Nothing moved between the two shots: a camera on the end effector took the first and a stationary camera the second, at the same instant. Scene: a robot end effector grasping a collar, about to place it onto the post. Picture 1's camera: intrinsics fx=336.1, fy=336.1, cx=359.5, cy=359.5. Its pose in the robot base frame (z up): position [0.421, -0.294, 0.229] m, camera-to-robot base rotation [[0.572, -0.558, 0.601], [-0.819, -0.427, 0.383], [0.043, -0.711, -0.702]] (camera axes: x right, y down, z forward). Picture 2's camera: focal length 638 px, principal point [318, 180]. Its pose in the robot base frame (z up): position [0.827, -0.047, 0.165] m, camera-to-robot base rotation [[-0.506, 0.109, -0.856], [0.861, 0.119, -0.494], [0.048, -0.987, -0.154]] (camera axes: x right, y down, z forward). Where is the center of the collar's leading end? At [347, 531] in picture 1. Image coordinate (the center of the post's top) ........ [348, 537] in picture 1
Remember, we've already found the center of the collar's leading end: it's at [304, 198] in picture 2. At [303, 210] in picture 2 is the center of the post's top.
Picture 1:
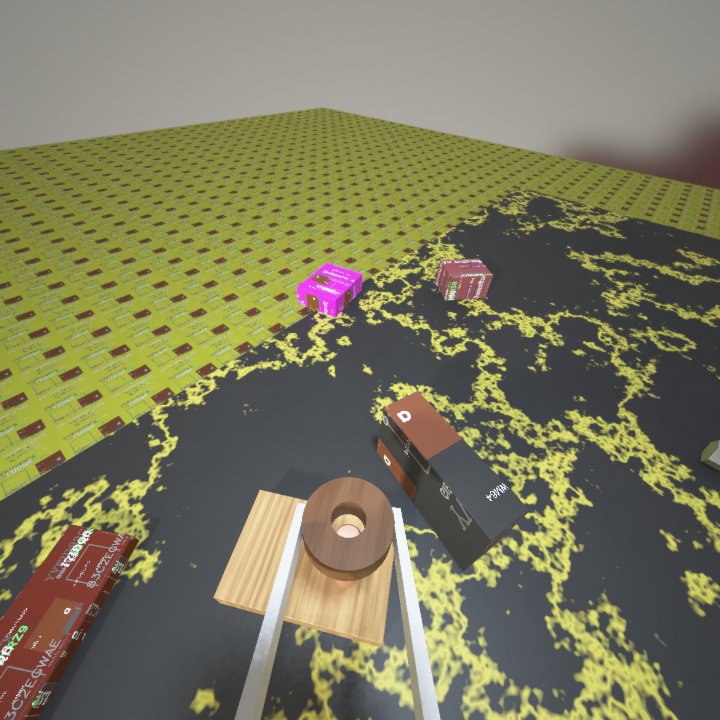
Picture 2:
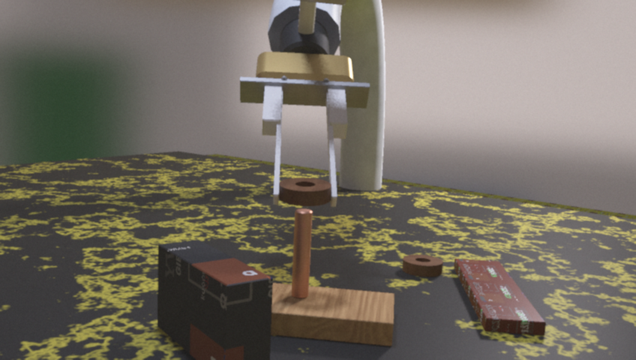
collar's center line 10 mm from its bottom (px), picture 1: [348, 519]
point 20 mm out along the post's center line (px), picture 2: [305, 181]

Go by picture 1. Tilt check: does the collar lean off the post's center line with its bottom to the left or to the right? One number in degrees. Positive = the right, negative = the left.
-1
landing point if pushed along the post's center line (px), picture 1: [347, 537]
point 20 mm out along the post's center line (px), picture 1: [349, 519]
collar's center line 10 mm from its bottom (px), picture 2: [305, 184]

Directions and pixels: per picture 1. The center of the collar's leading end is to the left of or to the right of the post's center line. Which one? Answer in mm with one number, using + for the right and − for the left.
-0.3

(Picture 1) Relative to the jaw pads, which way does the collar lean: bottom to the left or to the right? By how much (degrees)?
1° left
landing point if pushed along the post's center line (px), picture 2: [304, 210]

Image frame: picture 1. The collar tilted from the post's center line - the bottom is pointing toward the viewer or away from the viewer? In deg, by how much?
6° toward

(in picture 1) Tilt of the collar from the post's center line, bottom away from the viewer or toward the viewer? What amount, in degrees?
6° toward
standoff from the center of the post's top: 7.9 mm

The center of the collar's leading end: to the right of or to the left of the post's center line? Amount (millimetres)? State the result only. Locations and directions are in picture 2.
0.3 mm right

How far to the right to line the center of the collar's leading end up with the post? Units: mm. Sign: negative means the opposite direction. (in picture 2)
-0.3
